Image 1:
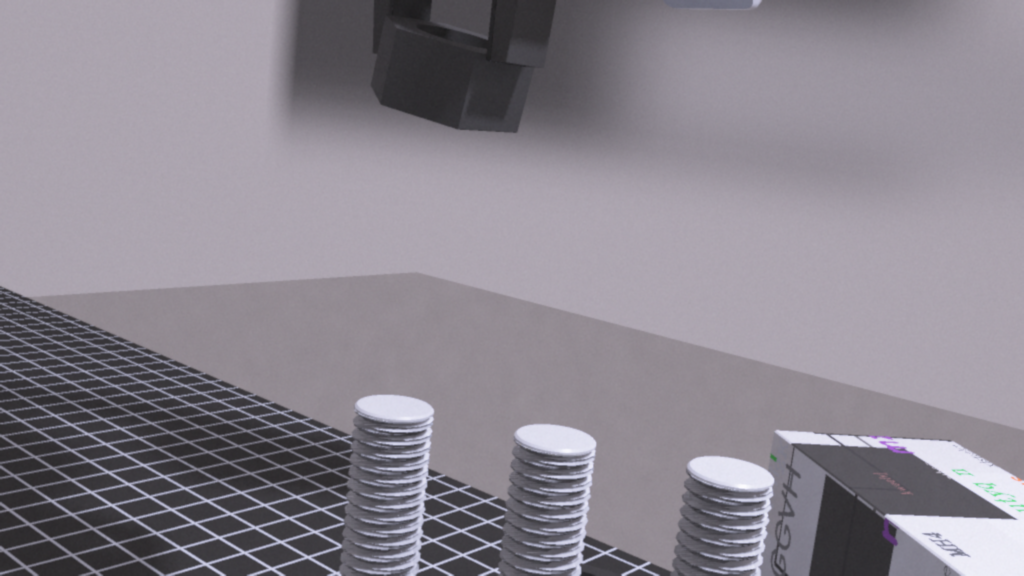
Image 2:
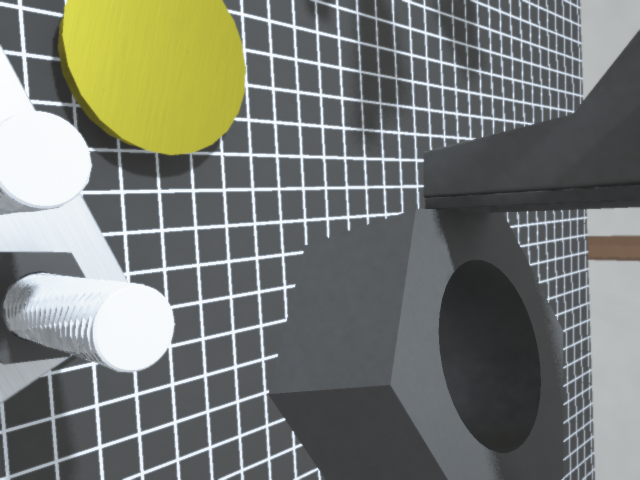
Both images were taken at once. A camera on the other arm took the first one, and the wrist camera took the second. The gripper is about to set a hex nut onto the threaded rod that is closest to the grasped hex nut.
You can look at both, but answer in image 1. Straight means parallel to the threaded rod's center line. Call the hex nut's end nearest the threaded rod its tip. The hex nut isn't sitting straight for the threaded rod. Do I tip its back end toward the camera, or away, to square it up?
Away

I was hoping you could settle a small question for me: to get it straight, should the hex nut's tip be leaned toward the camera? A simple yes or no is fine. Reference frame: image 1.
Yes

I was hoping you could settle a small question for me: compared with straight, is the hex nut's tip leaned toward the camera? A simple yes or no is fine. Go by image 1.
No

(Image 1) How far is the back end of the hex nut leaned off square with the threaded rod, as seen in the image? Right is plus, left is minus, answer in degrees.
8°

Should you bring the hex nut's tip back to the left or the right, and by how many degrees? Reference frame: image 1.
The right, 8°

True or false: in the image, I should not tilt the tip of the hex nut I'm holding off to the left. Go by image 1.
True

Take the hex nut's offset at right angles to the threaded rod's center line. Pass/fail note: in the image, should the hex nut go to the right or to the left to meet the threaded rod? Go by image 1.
To the left

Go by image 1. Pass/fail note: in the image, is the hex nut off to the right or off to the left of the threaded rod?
Off to the right
